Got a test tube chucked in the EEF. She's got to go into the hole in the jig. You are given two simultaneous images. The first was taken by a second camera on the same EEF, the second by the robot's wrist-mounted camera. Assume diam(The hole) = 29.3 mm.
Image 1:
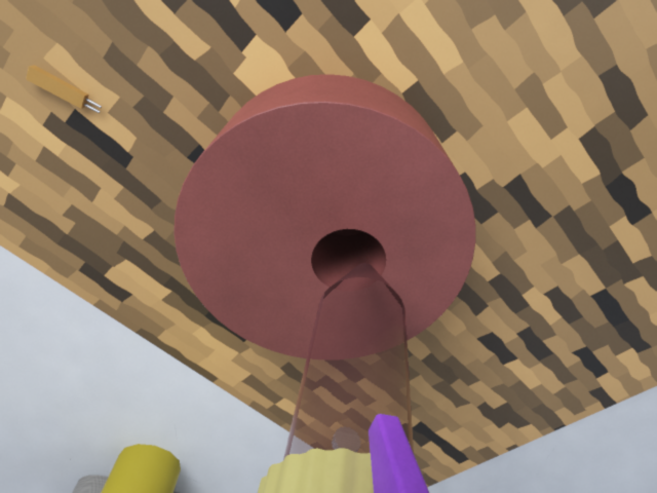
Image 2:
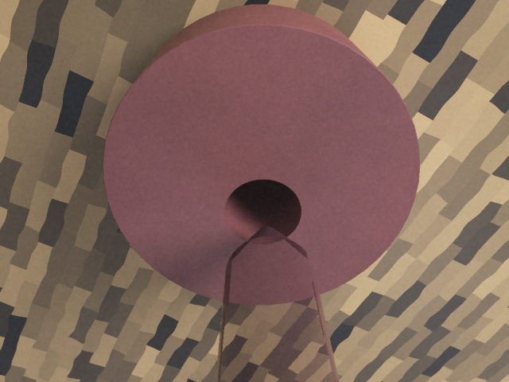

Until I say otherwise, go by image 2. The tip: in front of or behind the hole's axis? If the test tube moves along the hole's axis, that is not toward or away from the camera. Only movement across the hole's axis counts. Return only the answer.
Behind

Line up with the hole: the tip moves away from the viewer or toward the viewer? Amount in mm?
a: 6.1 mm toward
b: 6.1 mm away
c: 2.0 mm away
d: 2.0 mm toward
a

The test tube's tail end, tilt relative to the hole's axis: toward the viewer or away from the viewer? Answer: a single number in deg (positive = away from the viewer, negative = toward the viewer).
-6

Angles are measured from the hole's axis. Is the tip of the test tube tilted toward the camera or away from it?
away
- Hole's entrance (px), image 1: (348, 261)
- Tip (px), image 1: (364, 271)
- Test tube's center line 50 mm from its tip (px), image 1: (356, 369)
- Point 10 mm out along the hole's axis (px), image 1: (348, 276)
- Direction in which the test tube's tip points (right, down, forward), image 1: [0.12, -0.49, 0.86]
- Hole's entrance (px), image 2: (262, 213)
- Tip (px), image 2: (267, 234)
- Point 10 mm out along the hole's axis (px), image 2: (263, 228)
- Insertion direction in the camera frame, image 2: [-0.01, -0.50, 0.87]
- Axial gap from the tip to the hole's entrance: 5.5 mm
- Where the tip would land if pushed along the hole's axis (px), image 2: (266, 226)
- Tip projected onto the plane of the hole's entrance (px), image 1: (364, 262)

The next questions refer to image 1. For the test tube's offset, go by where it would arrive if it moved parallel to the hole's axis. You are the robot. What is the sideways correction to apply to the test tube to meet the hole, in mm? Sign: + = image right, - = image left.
-6.1 mm

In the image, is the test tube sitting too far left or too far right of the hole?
Right
